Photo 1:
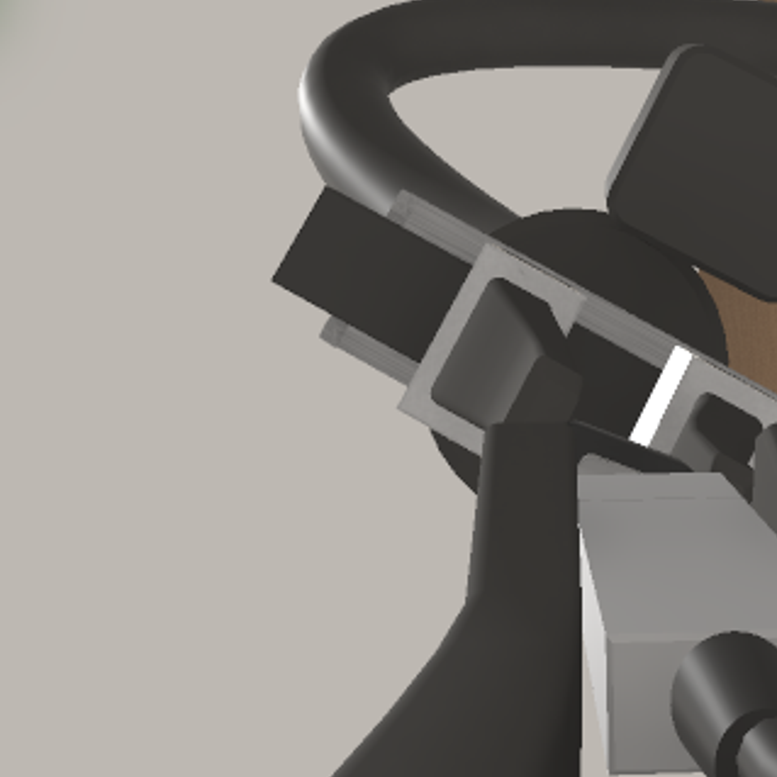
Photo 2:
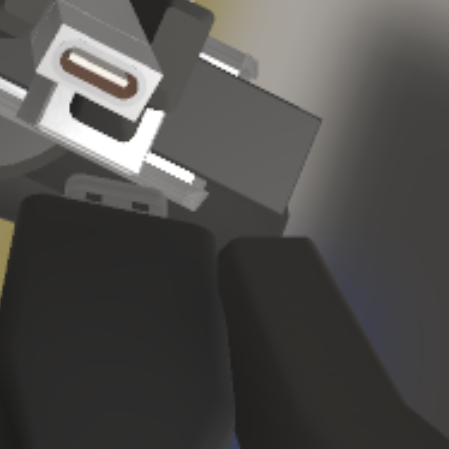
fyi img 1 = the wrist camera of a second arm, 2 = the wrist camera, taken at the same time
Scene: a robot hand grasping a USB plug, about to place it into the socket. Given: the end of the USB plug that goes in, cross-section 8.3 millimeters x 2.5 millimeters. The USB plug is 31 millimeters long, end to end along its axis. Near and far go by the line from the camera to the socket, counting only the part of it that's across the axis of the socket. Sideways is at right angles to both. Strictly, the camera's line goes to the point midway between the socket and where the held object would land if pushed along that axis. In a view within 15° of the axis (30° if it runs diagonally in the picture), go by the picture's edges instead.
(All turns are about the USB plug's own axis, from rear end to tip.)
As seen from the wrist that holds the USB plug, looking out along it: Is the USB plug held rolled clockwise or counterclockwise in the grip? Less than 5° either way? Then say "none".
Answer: clockwise

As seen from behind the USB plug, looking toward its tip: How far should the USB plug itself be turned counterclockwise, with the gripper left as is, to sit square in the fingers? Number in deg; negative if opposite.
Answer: 8

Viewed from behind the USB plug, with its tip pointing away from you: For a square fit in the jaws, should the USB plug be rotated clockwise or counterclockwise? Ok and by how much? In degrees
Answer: 8° counterclockwise

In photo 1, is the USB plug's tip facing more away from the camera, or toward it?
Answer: toward

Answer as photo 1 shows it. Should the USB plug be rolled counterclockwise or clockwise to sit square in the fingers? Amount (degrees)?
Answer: 8° clockwise
